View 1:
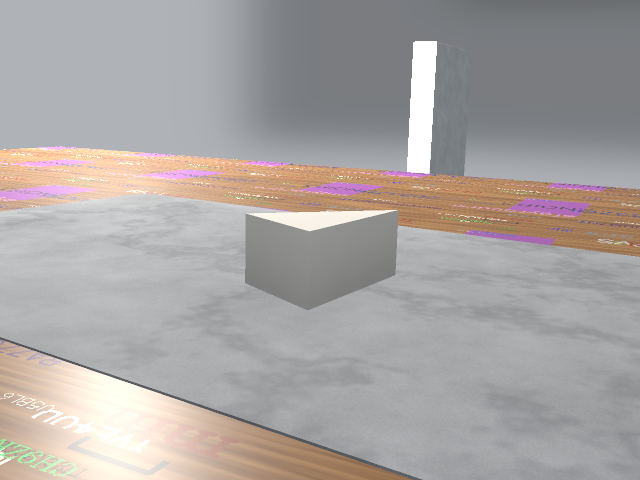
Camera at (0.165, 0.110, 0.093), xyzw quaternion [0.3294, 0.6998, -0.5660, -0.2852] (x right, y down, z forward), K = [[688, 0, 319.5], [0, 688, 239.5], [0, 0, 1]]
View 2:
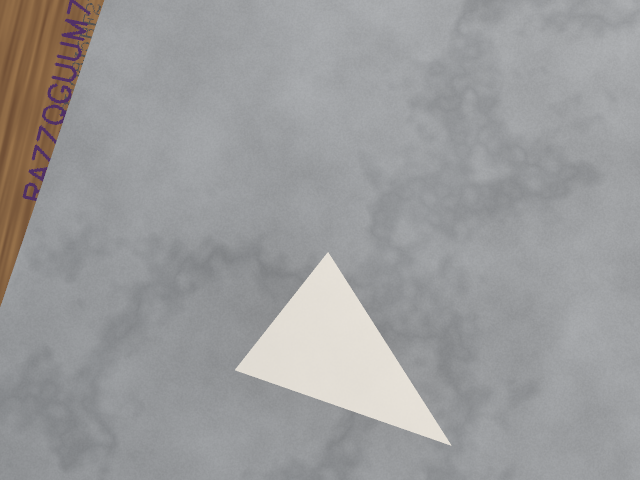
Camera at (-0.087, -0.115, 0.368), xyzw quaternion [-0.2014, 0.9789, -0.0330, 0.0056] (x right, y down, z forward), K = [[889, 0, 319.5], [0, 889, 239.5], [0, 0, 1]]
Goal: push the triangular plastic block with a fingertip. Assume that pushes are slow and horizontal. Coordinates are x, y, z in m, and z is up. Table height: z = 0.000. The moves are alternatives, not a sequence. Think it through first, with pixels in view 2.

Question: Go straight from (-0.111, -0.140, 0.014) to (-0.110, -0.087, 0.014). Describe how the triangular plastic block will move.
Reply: Center of mass: (336, 352)
Path: (398, 264) to (345, 388)
Looking along the push, its line passes 0.009 m left of the center of mass.
Pushing on the left turns it clockwise.
Answer: It slides, and turns clockwise by about 40° (seen from above).

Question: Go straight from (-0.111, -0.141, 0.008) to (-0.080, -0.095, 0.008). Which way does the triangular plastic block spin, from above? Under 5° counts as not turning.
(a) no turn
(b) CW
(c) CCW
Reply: Center of mass: (336, 352)
Path: (398, 263) to (283, 337)
Looking along the push, its line passes 0.016 m right of the center of mass.
Pushing on the right turns it counterclockwise.
Answer: c
